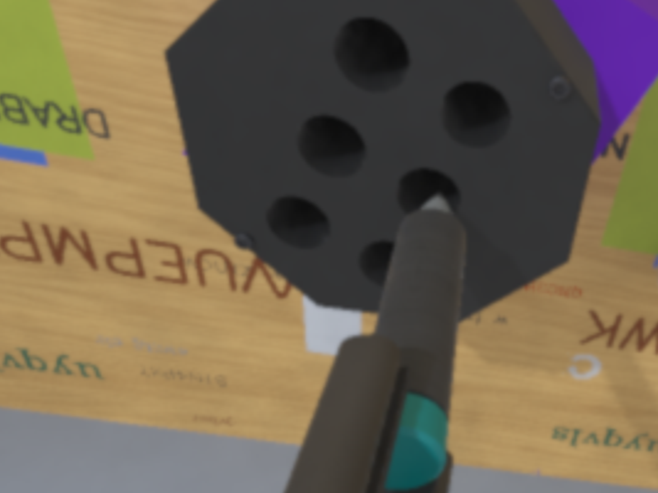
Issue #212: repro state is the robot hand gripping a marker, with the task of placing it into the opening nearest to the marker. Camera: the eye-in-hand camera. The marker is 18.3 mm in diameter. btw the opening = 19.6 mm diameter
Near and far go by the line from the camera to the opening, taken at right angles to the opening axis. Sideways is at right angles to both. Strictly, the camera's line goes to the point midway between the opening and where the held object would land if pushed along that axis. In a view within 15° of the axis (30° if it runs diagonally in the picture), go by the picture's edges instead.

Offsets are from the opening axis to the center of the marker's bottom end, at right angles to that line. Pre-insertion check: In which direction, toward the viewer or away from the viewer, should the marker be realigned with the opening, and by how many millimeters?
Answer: Away from the viewer, 2.2 mm
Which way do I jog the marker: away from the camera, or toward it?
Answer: away
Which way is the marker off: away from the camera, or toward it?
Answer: toward
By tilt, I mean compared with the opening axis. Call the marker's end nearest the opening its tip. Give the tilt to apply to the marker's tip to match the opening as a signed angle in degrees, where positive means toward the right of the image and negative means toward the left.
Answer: +3°
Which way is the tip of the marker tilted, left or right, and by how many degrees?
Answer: Left, 3 degrees
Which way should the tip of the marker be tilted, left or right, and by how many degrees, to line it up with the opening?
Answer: Right, 3 degrees
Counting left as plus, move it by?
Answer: 3.1 mm
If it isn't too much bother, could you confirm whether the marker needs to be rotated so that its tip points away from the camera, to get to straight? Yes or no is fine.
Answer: No
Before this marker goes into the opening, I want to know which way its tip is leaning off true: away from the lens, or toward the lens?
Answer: Away from the lens
